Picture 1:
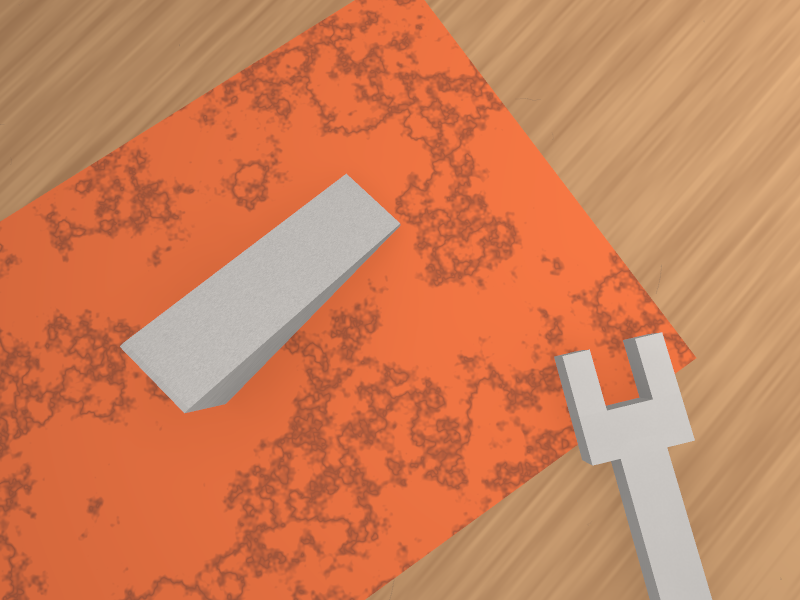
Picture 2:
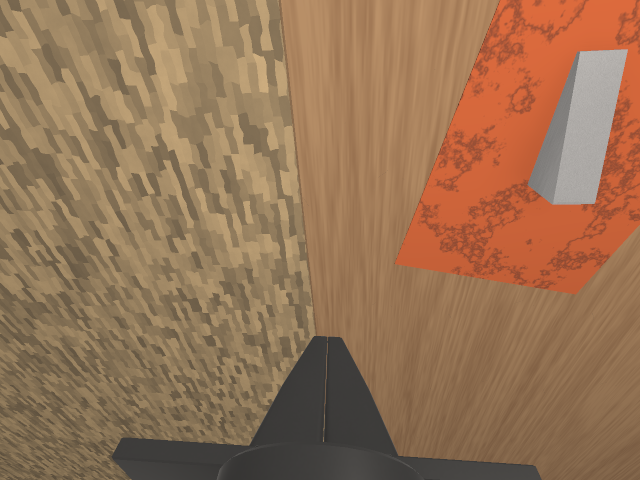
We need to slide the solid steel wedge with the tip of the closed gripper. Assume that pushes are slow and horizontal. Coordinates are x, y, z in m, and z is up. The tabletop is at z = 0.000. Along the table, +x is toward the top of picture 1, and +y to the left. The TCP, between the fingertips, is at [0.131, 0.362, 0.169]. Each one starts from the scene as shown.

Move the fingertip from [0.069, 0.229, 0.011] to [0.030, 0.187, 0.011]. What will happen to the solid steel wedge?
It slides, and turns clockwise by about 45° (seen from above).

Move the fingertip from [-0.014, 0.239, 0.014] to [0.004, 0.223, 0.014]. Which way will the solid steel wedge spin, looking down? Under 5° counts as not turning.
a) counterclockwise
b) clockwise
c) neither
c

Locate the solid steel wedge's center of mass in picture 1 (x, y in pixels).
[253, 308]

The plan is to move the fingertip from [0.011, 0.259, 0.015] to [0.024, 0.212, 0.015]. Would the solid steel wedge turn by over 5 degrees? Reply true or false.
true

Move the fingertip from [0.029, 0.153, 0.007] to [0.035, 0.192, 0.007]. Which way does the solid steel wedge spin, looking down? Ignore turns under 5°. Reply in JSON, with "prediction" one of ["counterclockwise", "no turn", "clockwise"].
{"prediction": "counterclockwise"}

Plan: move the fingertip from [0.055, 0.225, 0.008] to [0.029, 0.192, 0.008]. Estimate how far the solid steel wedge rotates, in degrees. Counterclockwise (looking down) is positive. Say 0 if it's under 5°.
-34
